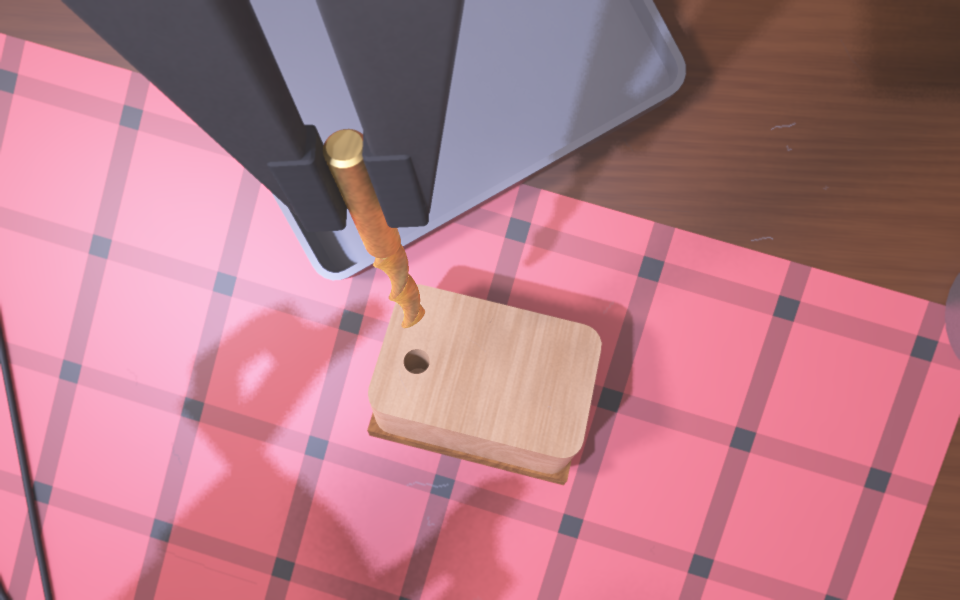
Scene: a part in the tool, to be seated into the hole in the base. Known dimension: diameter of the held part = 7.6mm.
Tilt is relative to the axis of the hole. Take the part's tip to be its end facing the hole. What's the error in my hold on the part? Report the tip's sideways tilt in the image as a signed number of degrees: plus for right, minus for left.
6.0°
